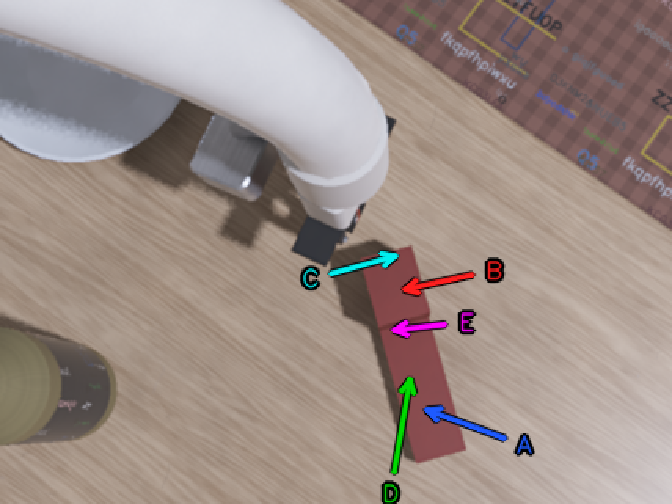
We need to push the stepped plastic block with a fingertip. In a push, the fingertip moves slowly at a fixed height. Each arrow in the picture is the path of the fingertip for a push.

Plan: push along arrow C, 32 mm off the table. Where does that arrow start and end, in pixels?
From (331, 273) to (395, 256)

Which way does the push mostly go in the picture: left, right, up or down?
right

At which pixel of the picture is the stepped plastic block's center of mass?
(406, 330)

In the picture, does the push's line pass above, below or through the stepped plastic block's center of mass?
Above it

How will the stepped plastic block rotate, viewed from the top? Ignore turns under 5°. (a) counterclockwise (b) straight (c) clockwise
c
